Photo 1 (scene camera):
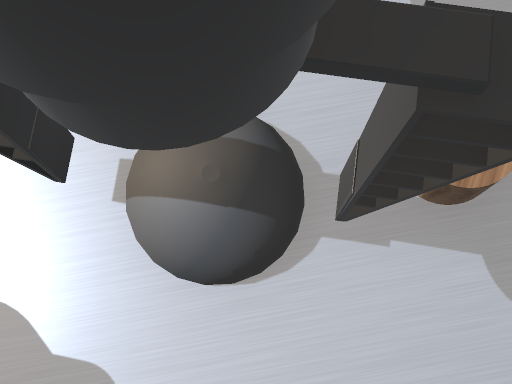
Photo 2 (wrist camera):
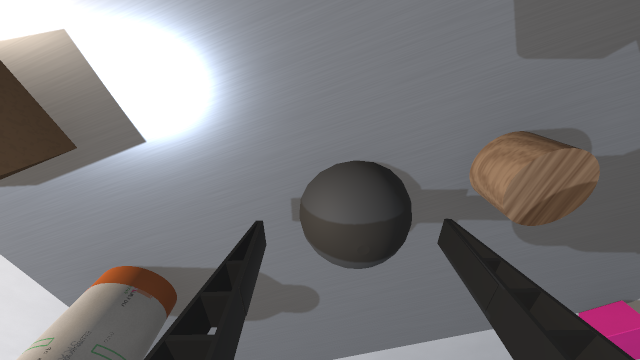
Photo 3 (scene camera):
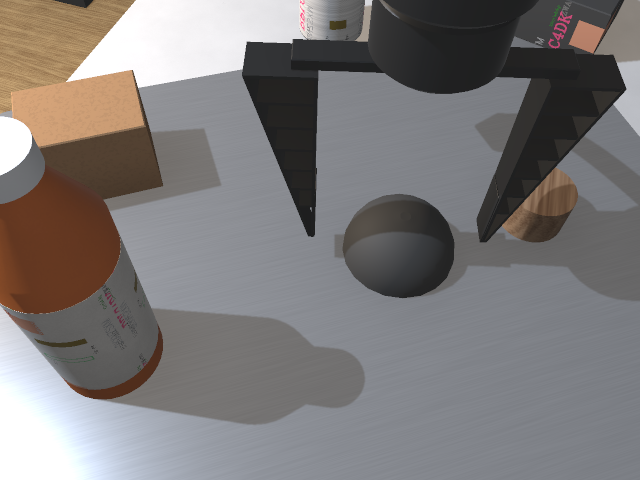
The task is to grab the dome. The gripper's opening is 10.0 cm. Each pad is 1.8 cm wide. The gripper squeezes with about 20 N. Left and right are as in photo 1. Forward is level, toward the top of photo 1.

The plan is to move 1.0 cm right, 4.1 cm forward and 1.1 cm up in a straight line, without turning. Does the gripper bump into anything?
No.
